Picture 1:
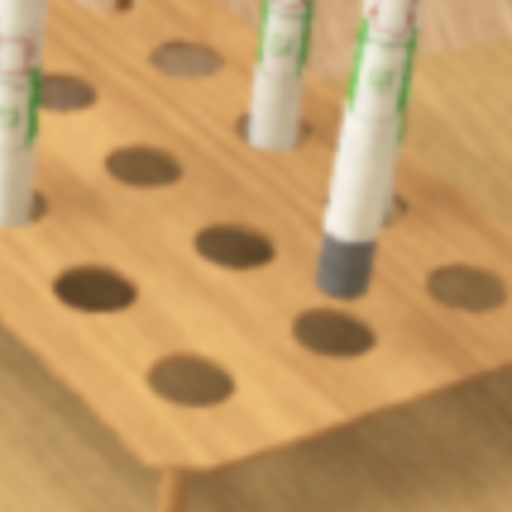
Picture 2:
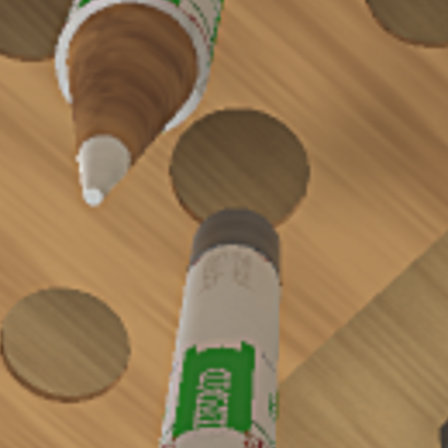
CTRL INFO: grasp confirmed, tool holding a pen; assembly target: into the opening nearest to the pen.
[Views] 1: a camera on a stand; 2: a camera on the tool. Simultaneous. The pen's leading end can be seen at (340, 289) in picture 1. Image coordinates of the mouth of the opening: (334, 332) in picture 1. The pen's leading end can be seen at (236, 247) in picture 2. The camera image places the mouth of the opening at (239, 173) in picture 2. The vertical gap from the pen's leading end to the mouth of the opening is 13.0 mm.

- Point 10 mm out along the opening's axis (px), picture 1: (340, 291)
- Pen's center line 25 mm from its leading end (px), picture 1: (362, 177)
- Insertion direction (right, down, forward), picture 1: [-0.10, 0.84, 0.53]
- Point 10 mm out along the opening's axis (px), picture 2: (234, 207)
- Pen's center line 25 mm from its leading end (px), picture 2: (228, 329)
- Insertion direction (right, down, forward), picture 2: [0.10, -0.44, 0.89]
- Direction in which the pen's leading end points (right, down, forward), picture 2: [0.08, -0.34, 0.93]
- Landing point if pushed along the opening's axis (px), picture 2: (242, 200)
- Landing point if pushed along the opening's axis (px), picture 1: (332, 343)
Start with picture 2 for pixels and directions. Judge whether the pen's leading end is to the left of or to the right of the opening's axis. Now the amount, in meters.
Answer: 0.0008 m right
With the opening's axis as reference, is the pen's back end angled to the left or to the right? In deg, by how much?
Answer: 1 deg right
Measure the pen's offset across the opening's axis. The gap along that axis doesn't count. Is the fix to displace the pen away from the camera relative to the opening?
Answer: No
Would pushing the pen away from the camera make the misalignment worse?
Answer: Yes
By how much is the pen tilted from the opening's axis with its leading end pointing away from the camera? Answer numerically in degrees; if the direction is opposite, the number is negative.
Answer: 6
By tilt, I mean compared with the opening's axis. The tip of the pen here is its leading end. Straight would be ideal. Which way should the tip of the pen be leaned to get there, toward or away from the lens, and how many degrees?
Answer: Toward the lens, 6°
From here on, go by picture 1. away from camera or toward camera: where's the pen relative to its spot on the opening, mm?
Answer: toward camera, 3.8 mm
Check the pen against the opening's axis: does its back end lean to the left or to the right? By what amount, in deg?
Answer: 2 deg right
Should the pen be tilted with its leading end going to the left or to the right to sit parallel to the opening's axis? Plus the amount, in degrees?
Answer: 2 deg right
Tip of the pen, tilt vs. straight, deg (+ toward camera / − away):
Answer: 6°
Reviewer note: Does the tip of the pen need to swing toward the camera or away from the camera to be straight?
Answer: The tip needs to swing 6° away from the camera.
